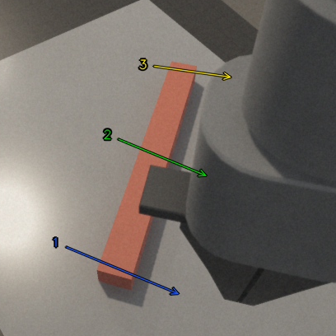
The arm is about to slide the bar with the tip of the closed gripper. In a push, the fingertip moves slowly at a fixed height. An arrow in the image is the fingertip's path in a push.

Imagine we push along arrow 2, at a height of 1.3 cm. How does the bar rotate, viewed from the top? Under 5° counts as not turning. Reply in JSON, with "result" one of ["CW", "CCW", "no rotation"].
{"result": "CW"}
